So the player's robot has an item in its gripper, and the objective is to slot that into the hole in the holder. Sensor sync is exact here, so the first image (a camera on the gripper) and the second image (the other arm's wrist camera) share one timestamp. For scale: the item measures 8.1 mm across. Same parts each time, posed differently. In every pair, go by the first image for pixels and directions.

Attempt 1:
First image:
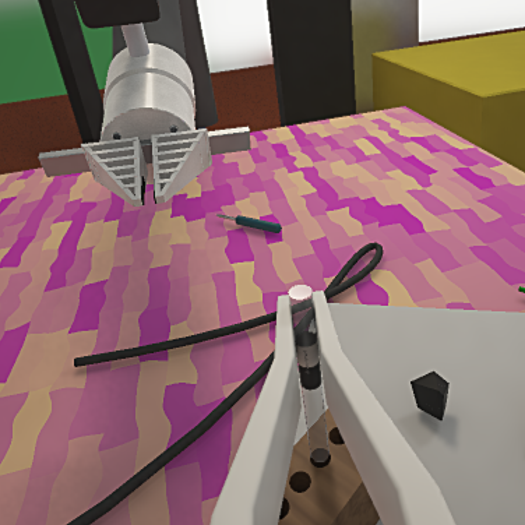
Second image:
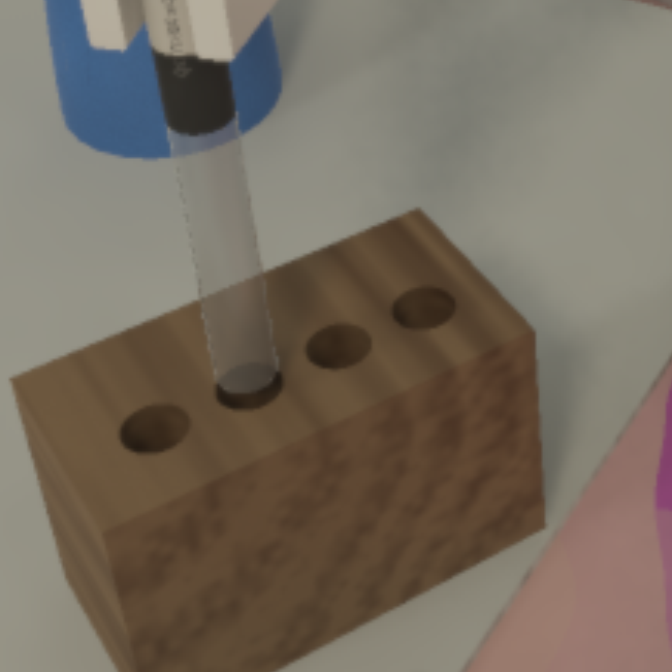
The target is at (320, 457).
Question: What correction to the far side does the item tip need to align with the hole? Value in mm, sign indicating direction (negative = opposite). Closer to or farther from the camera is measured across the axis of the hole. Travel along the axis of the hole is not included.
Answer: 0.0

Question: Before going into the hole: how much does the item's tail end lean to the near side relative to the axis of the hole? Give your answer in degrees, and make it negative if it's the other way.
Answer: 0

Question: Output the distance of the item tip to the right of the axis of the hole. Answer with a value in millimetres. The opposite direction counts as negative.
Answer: 0.0

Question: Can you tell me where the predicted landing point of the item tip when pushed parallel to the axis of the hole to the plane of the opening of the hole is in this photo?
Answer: (320, 457)

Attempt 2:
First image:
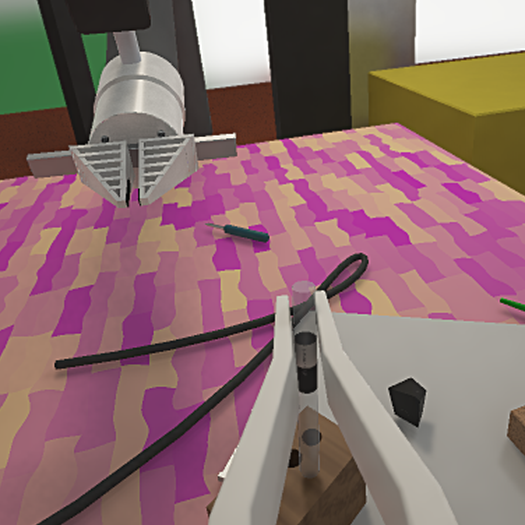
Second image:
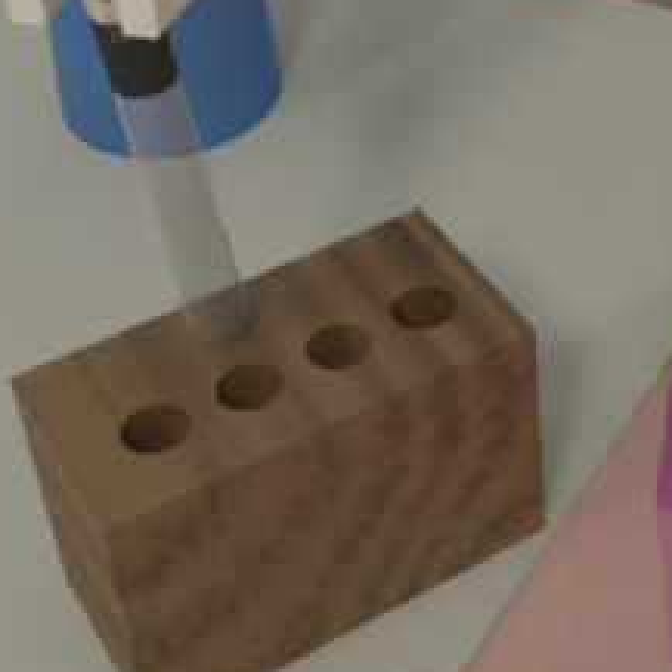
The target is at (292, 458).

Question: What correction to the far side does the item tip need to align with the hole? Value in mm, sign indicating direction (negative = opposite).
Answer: 8.7

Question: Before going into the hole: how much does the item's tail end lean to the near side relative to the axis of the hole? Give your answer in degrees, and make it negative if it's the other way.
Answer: -4

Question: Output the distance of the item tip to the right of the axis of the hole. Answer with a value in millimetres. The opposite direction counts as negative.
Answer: 6.7

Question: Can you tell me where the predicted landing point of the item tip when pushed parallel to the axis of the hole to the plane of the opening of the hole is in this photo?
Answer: (310, 475)

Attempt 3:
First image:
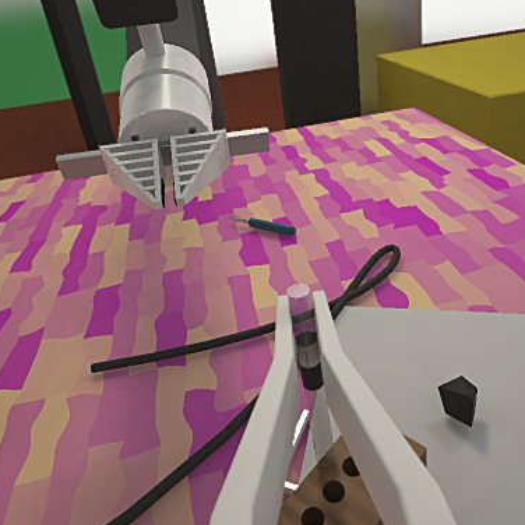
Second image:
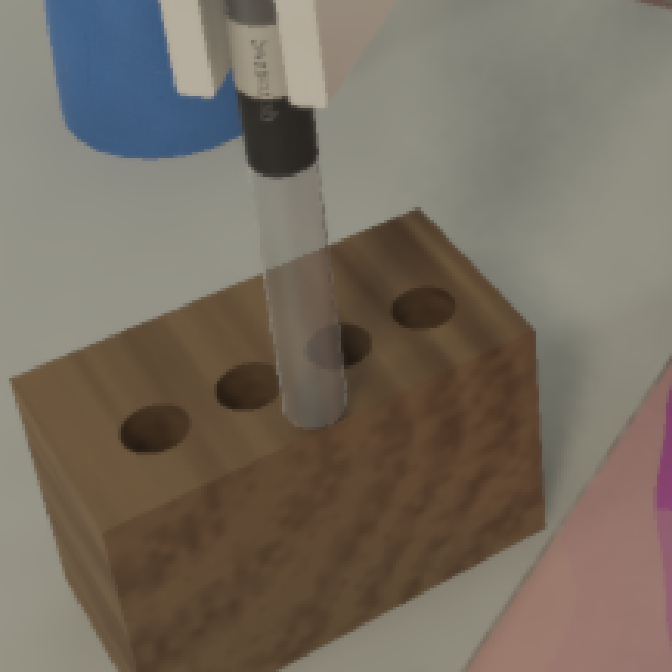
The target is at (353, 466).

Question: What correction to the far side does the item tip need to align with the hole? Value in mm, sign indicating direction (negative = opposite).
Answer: -3.4

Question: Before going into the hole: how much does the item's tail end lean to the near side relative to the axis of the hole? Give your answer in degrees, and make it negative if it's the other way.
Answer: -1

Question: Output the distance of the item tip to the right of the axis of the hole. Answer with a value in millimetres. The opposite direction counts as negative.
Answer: -10.7

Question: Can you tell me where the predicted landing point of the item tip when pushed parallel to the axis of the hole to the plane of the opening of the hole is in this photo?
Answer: (326, 460)

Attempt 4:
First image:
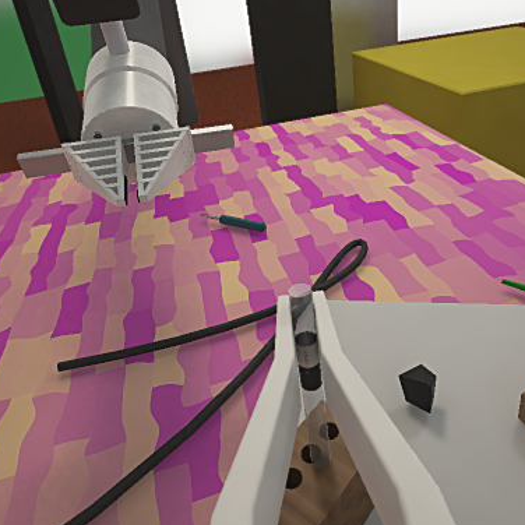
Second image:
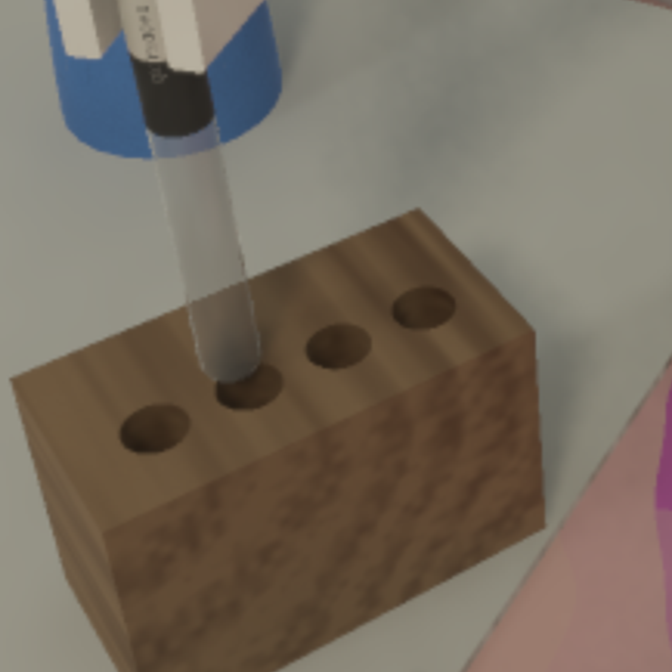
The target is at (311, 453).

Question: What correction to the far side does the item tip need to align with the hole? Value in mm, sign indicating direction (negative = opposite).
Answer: 3.5

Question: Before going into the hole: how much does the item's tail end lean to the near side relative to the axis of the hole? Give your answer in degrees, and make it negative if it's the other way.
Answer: -3

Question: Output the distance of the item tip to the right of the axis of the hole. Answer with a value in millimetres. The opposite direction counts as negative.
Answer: 3.8

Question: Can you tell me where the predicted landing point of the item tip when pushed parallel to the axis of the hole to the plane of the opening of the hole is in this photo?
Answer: (321, 460)

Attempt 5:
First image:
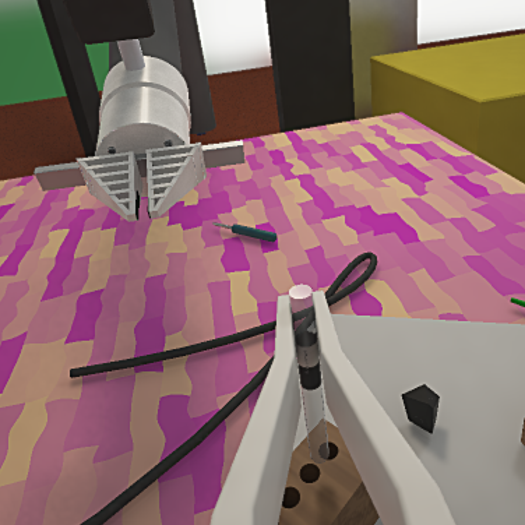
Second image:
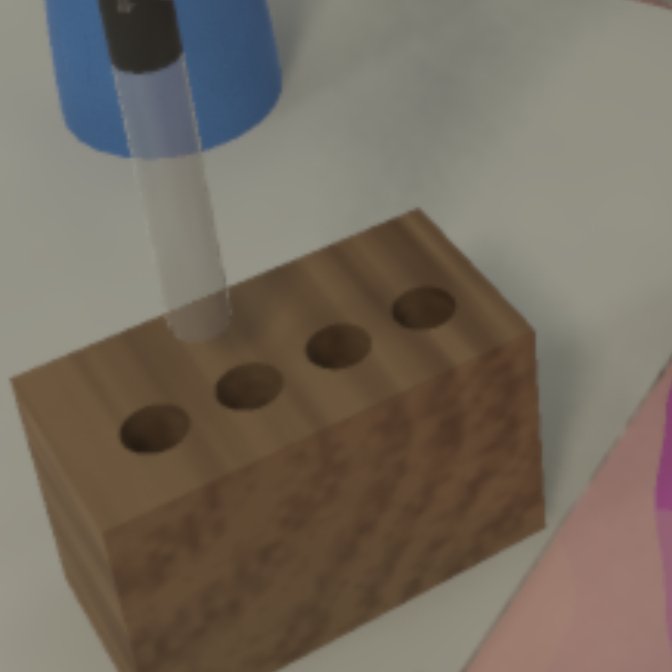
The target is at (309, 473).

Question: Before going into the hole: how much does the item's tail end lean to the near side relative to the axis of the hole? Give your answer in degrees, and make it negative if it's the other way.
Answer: 0

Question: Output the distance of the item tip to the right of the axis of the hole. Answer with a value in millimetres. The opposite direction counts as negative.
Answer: 5.0

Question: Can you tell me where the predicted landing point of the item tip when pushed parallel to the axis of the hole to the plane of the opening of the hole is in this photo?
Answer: (321, 471)

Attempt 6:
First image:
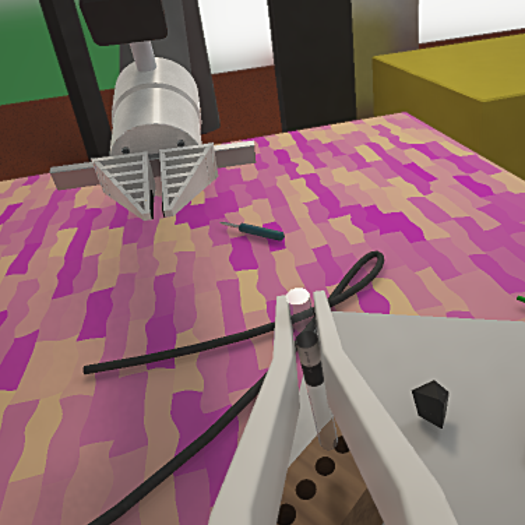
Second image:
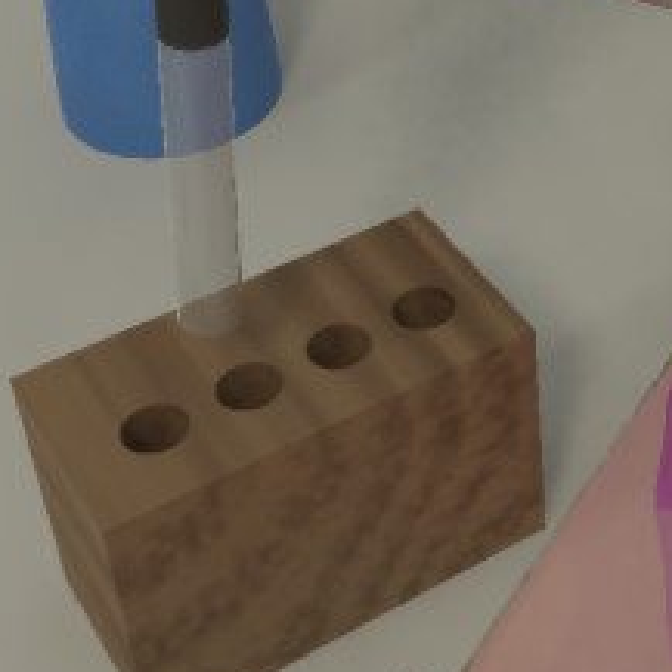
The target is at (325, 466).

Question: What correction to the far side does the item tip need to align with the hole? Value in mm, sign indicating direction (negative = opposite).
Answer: -1.7

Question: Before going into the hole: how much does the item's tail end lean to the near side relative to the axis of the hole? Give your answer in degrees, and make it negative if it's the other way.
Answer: 5

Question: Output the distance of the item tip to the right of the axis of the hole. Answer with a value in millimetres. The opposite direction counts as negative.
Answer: 2.7

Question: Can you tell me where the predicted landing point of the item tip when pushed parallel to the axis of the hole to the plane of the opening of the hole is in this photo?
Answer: (330, 461)
